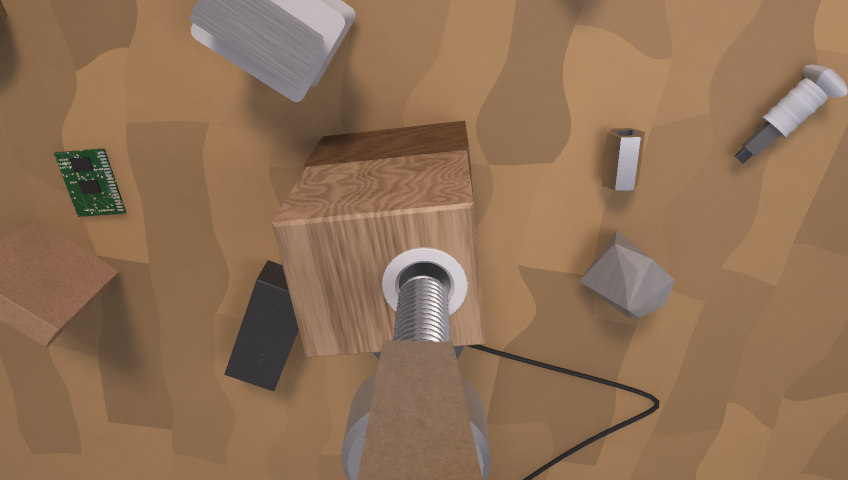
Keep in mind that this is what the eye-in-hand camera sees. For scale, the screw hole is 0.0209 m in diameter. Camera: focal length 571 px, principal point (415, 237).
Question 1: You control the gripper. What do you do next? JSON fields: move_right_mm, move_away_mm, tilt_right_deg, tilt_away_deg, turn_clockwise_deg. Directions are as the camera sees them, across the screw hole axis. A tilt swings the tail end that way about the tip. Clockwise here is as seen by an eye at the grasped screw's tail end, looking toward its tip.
{"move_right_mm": 0.4, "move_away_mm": -1.8, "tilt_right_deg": 0, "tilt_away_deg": 3, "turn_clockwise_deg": 0}
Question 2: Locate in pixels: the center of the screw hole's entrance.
(424, 287)
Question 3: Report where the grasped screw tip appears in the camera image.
(423, 296)
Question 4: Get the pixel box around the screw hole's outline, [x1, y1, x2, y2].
[398, 264, 450, 309]
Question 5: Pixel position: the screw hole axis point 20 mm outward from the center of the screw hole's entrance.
(423, 315)
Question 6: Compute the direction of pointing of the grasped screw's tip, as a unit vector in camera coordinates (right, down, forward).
[0.04, -0.39, 0.92]
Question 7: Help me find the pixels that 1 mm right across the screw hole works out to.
2.5
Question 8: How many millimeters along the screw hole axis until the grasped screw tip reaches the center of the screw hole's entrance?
4.5 mm
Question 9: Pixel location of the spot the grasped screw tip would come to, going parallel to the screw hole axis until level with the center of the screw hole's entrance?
(423, 290)
